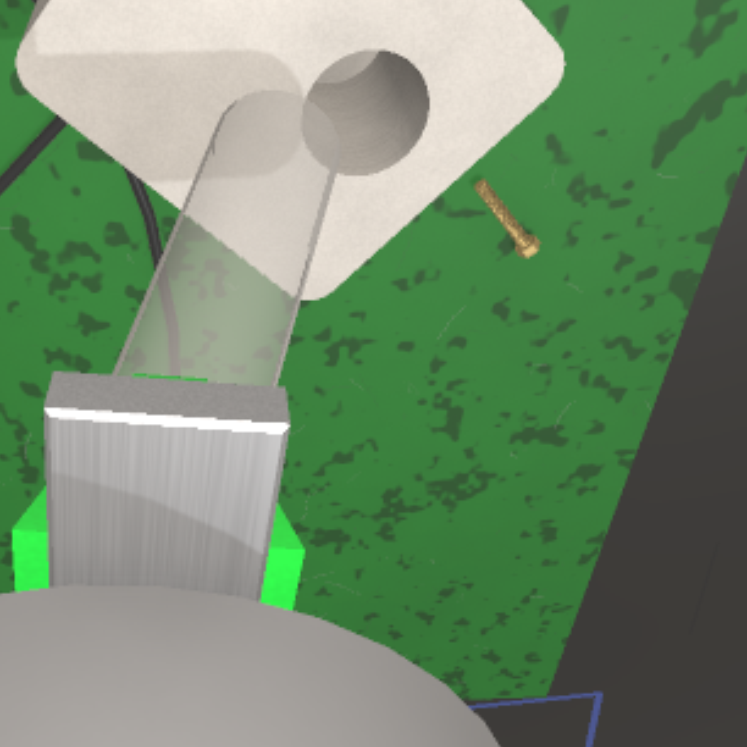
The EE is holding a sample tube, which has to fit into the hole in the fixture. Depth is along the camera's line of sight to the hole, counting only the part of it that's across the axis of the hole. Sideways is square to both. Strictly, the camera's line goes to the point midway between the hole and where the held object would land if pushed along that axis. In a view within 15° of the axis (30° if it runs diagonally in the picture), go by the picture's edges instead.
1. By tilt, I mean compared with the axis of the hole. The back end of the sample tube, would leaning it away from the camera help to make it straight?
No
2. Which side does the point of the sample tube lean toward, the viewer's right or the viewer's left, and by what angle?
The viewer's right, 18°
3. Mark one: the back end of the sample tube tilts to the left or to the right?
left
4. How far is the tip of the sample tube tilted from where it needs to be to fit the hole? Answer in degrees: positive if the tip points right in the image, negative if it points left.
+18°
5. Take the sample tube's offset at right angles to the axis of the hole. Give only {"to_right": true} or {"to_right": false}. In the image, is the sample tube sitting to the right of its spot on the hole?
{"to_right": false}
